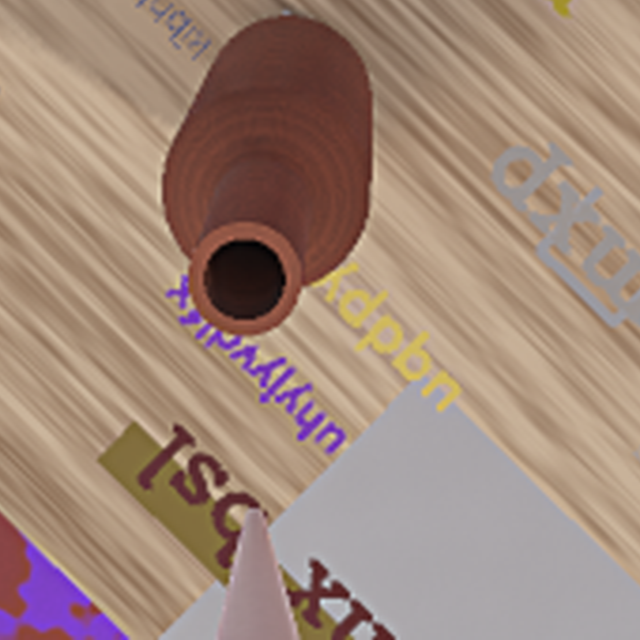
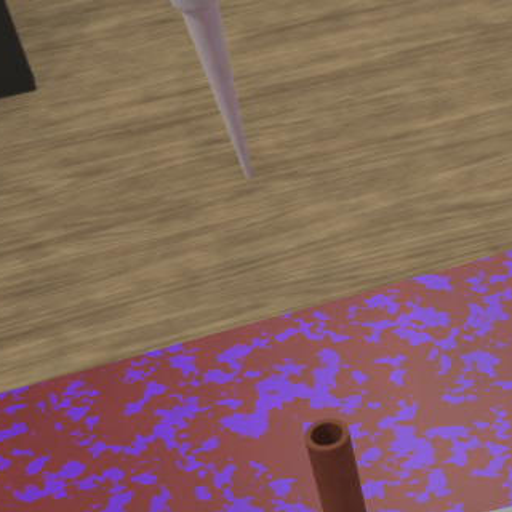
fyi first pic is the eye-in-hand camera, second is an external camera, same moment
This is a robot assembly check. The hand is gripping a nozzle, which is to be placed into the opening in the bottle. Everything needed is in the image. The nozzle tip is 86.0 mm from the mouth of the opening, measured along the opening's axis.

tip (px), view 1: (254, 517)
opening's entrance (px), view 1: (244, 279)
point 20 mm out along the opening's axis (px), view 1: (234, 321)
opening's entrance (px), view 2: (326, 434)
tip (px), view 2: (249, 175)
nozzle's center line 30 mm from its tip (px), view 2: (212, 51)
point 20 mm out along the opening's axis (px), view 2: (314, 381)
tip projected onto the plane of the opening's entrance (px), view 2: (316, 446)
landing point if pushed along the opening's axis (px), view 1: (291, 277)

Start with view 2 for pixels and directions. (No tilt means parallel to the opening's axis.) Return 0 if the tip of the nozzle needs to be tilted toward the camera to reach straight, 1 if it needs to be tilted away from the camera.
0

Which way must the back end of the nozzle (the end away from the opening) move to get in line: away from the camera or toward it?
Away from the camera

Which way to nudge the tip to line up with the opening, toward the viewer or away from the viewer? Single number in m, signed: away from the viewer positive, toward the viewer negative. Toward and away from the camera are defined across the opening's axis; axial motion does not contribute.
0.0036

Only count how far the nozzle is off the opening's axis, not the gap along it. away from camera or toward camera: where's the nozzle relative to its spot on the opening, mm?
toward camera, 3.6 mm

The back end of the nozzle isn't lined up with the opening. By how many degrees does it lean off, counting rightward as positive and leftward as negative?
-2.1°

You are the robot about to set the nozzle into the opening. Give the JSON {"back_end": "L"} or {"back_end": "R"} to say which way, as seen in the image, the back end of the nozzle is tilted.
{"back_end": "L"}
